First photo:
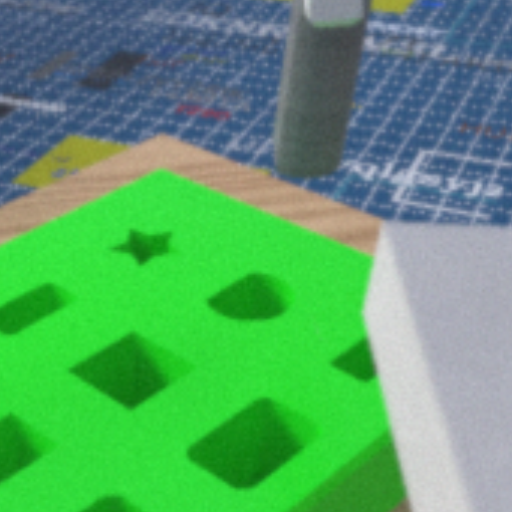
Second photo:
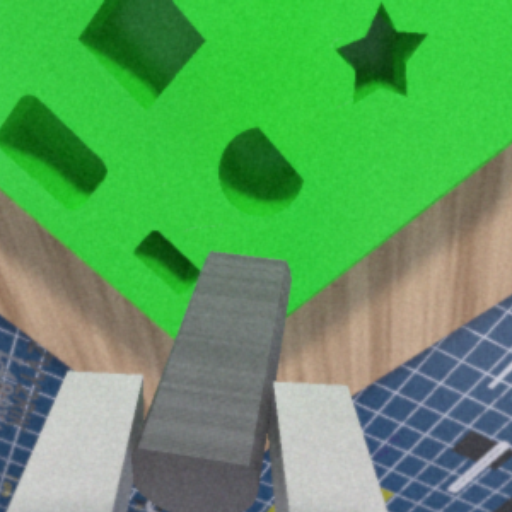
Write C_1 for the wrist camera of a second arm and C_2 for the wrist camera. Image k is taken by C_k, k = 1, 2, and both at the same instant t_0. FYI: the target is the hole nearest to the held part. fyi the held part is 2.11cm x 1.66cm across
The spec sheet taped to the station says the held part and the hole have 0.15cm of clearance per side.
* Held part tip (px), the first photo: (298, 155)
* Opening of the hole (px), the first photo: (250, 295)
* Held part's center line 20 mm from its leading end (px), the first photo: (310, 82)
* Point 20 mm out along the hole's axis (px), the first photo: (251, 230)
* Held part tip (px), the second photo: (246, 278)
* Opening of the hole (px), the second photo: (261, 173)
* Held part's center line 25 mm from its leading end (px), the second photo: (229, 343)
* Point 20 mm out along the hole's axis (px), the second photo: (259, 198)
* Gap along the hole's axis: 42.1 mm
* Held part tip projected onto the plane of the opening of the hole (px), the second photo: (253, 213)
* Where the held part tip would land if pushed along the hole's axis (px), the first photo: (292, 298)
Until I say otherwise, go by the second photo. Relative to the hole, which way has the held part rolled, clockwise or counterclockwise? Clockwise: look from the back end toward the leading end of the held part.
Counterclockwise
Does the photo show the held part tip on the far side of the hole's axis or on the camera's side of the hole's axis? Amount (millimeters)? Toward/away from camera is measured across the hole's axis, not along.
11.2 mm to the far side
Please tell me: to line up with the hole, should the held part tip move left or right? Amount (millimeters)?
1.3 mm right
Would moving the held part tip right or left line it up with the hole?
Right
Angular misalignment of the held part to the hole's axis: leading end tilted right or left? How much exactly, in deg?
5° right
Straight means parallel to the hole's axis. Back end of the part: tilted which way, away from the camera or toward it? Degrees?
Away from the camera, 5°
